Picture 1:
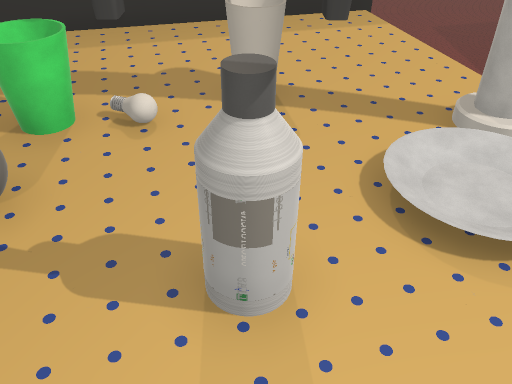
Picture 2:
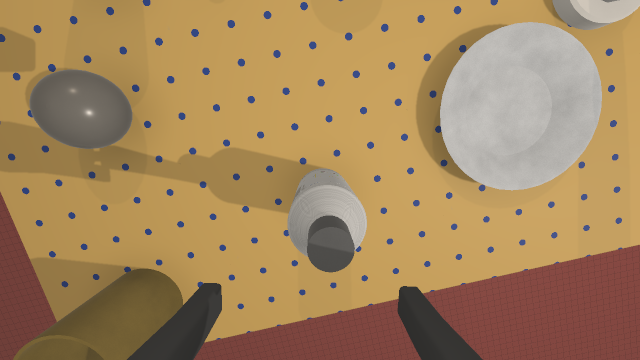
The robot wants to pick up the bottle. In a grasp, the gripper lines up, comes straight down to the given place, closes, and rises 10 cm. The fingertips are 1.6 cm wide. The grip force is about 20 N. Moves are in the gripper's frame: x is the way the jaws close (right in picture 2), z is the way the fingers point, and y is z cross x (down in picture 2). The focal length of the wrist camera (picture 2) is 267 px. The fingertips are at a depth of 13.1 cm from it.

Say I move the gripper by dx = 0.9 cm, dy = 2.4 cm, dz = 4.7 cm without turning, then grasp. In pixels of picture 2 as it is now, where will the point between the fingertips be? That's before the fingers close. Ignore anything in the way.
(324, 290)

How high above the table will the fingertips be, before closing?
13.6 cm

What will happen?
The fingers miss it, and close on air.

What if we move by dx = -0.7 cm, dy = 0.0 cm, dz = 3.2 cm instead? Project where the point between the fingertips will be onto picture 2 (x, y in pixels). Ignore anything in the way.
(300, 268)

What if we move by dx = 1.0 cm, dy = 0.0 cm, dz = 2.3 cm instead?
(327, 276)

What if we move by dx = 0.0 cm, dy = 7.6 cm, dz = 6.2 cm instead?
(309, 342)

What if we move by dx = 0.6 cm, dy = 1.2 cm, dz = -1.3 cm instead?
(323, 340)
